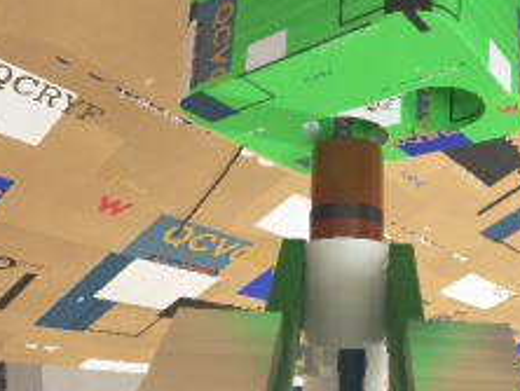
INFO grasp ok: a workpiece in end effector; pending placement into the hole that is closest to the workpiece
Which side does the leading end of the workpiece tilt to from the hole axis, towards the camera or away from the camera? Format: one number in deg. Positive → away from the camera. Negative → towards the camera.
-2
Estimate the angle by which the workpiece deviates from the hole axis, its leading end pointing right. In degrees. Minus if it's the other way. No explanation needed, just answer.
-2
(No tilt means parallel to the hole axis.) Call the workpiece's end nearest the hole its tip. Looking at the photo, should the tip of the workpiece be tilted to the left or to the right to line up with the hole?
To the right.
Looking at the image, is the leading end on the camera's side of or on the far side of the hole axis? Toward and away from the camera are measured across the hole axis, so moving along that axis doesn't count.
far side
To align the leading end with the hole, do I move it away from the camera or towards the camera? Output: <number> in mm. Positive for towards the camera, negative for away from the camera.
+1.9
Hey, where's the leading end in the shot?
(347,150)
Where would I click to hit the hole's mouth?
(347,135)
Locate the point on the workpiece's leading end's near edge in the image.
(348,136)
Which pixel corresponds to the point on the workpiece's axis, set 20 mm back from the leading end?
(346,245)
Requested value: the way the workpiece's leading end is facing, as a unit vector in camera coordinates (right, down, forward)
[0.01, -0.99, 0.15]
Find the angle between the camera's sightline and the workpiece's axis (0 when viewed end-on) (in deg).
69
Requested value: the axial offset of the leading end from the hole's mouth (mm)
2.4
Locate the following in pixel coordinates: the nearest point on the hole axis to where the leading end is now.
(346,146)
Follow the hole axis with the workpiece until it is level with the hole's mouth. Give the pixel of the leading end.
(348,139)
